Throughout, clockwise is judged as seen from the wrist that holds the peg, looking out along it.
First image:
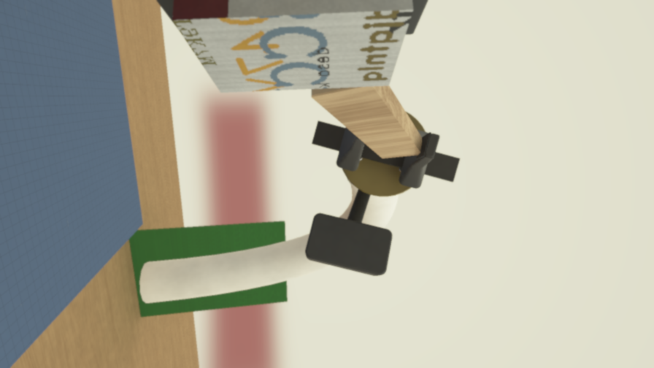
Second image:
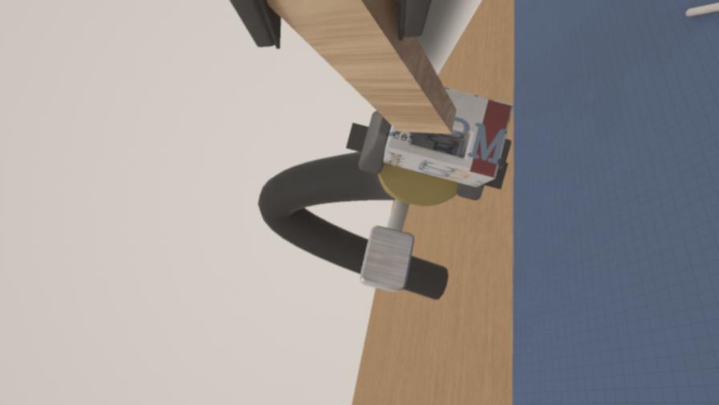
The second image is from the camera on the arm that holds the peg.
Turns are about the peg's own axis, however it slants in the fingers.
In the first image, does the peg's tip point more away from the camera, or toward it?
toward
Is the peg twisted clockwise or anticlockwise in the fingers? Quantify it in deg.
16.2° clockwise
